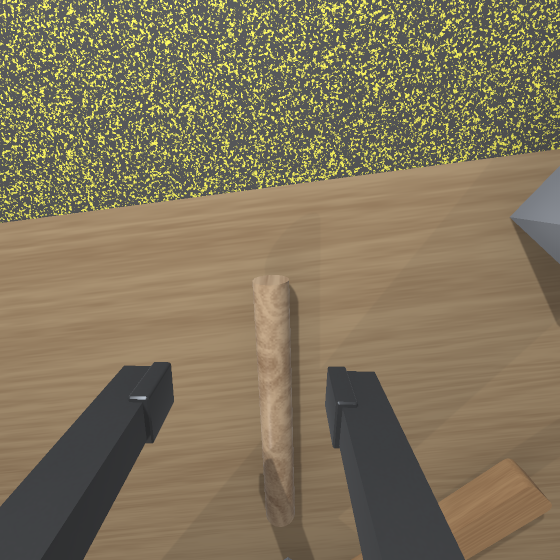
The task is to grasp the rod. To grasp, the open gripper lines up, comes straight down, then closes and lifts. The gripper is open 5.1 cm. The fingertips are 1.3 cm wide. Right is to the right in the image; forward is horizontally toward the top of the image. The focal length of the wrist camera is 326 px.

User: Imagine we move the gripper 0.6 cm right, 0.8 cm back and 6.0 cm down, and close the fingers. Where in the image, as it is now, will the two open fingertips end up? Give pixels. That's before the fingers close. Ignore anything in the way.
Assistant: (224, 328) and (323, 331)

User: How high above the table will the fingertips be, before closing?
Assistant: 2.4 cm

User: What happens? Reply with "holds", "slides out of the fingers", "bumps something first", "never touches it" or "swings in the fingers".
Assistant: never touches it

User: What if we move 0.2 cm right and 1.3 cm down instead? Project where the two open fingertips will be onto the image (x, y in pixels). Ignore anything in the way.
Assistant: (189, 362) and (327, 365)

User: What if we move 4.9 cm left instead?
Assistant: (27, 381) and (178, 385)

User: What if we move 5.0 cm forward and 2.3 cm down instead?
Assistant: (181, 223) and (323, 226)

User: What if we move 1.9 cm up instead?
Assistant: (150, 423) and (334, 428)
